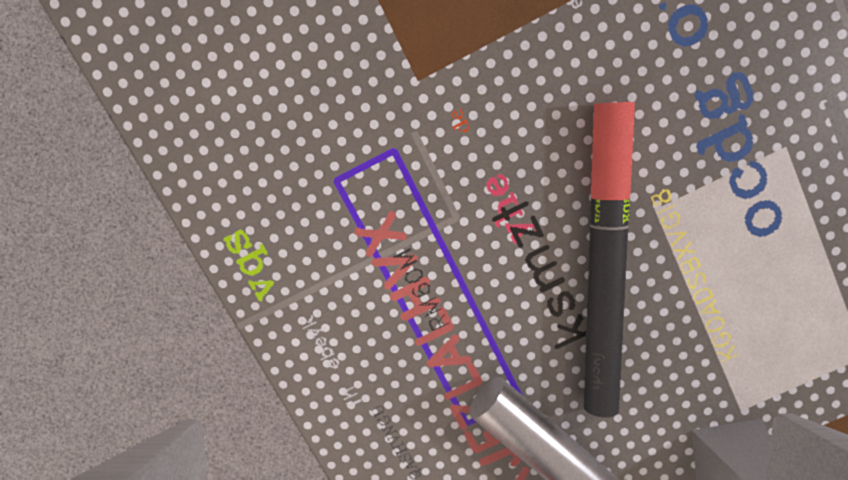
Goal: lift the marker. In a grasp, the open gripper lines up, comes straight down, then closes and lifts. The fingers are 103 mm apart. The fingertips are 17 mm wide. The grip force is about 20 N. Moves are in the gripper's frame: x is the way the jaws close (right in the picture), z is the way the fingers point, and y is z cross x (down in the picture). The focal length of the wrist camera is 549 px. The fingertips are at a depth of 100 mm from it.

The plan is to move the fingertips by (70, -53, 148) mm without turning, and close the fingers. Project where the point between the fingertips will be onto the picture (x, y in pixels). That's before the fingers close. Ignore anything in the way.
(615, 139)

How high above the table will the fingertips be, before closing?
7 mm

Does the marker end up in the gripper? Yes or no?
Yes

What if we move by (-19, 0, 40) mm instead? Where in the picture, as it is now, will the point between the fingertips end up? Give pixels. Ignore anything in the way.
(394, 364)

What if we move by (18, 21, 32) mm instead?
(546, 455)

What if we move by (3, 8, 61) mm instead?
(473, 357)

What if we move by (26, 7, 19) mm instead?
(595, 432)

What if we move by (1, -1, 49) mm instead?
(472, 344)

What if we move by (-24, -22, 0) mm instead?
(349, 345)
